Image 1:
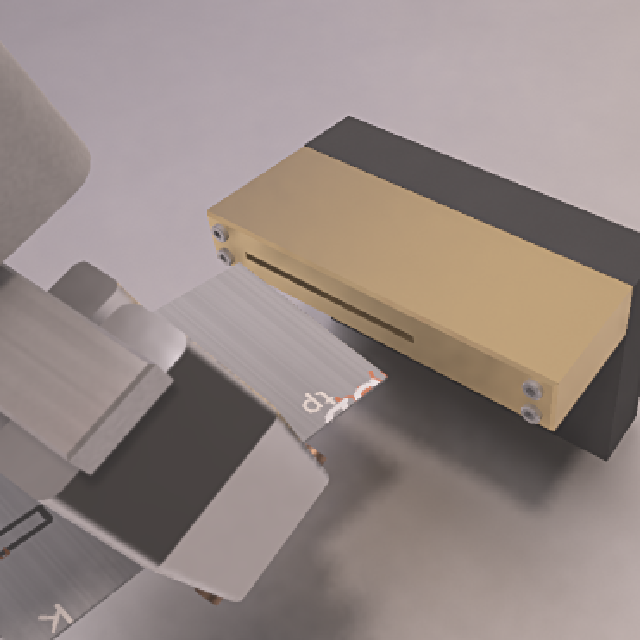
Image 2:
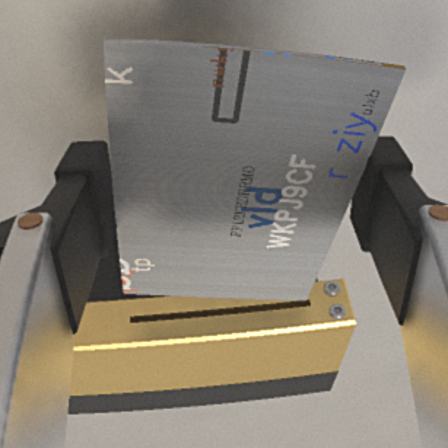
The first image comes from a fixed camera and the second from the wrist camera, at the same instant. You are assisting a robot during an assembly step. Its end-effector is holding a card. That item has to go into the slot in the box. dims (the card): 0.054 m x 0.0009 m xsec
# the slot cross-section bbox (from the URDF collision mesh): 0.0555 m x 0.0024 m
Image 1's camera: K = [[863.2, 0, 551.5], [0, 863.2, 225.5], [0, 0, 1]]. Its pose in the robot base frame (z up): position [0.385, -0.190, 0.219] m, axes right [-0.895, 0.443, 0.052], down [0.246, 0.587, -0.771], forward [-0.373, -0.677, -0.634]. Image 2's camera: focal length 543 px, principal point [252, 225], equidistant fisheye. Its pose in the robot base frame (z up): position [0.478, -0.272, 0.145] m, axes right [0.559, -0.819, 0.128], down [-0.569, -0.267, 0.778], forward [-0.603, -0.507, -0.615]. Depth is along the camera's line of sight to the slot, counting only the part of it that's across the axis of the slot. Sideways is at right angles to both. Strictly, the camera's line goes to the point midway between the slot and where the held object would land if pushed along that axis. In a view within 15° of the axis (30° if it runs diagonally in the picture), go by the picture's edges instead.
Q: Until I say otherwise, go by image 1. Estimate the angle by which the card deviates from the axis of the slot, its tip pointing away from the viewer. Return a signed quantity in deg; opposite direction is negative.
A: -2

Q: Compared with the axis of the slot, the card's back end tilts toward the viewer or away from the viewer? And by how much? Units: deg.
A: 2 degrees away
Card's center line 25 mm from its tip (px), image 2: [224, 248]
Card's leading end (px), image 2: [215, 296]
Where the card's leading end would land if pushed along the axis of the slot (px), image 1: [329, 301]

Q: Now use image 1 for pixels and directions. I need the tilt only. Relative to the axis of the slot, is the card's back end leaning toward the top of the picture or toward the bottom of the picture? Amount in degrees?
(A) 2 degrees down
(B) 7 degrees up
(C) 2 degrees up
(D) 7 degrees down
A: B

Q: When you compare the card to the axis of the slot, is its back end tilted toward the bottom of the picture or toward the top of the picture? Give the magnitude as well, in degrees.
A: 7 degrees up
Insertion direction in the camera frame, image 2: [-0.02, 0.62, 0.78]
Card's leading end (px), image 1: [310, 317]
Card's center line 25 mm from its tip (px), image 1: [224, 374]
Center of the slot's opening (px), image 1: [325, 295]
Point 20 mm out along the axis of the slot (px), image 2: [218, 276]

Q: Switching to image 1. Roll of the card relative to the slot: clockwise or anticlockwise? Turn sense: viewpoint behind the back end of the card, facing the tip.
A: Clockwise
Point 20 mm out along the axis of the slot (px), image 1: [267, 344]
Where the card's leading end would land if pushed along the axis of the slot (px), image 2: [216, 308]
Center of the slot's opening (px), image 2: [220, 311]

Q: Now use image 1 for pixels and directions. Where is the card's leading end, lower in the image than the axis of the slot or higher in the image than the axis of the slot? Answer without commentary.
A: Lower
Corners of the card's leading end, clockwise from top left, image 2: [128, 291], [301, 298], [301, 300], [128, 294]
